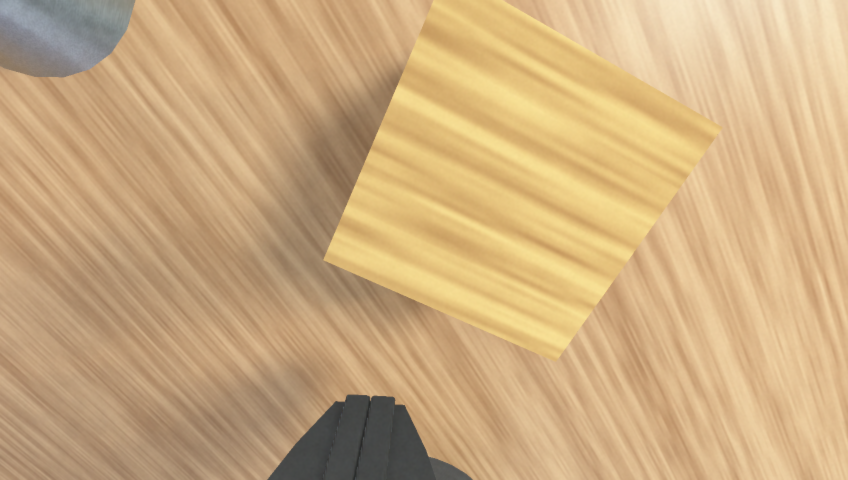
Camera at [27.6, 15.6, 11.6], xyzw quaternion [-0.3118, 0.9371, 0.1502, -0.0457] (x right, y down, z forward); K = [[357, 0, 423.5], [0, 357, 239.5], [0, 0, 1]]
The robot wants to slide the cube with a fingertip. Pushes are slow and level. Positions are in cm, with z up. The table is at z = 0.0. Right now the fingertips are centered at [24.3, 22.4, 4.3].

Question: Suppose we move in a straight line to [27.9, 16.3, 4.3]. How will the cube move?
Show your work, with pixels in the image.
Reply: The push goes from [370, 423] to [393, 141].
In the image, it goes mostly up.
The center of mass is at [487, 177]. Projected to the push's height, it's at [500, 189].
The push's line passes left of the center of mass.
Pushing up, left of the center of mass, turns it clockwise.
Answer: It slides, and turns clockwise by about 40° (seen from above).

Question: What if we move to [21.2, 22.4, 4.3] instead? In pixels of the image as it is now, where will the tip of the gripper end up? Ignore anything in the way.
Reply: [466, 479]

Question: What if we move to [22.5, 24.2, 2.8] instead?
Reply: [393, 449]

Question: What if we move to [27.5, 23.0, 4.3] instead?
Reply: [248, 377]

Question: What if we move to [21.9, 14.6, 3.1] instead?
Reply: [634, 231]

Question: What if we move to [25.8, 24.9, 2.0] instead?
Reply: [302, 393]

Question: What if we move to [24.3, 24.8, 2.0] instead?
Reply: [341, 413]
